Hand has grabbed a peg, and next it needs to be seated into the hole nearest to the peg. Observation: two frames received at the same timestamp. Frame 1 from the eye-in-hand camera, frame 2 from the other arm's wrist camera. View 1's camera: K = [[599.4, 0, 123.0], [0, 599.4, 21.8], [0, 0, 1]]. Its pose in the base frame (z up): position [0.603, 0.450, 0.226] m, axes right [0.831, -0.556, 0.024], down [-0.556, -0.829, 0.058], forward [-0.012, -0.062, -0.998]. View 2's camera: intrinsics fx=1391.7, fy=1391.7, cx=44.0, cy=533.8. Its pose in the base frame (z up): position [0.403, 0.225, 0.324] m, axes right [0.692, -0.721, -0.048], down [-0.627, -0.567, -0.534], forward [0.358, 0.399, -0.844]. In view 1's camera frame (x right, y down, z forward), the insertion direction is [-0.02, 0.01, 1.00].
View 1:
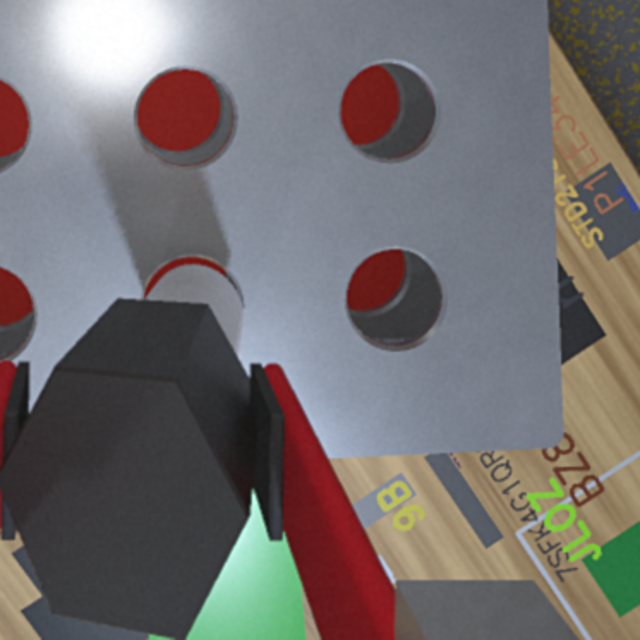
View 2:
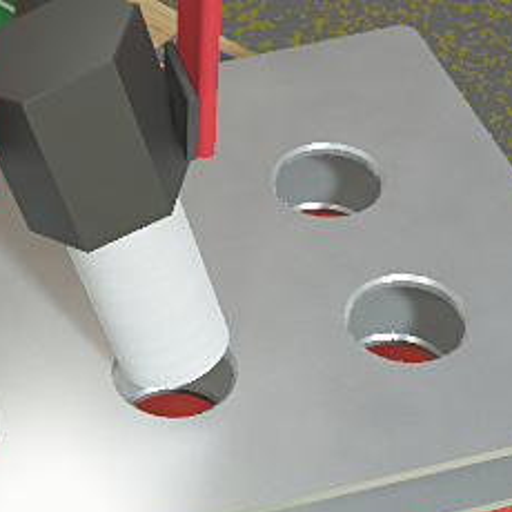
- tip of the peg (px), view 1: (195, 315)
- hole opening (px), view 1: (191, 307)
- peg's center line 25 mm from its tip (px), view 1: (181, 347)
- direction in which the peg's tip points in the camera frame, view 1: [0.25, 0.15, 0.95]
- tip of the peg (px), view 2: (174, 348)
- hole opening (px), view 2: (174, 370)
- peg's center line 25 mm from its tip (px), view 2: (142, 269)
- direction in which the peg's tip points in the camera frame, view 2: [0.36, 0.62, 0.70]
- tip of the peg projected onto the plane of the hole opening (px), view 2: (174, 367)
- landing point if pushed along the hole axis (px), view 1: (192, 303)
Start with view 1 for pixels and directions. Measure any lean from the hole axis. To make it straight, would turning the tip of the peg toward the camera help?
Yes
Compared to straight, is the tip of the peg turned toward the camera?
No
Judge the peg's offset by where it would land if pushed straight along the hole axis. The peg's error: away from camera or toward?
Toward the camera.
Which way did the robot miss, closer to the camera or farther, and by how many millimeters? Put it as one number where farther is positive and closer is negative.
-0.9 mm
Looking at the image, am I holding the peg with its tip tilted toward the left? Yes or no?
No
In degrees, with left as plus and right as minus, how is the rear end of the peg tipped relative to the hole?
+13°
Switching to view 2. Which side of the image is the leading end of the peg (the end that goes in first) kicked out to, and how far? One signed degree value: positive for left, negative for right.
-18°
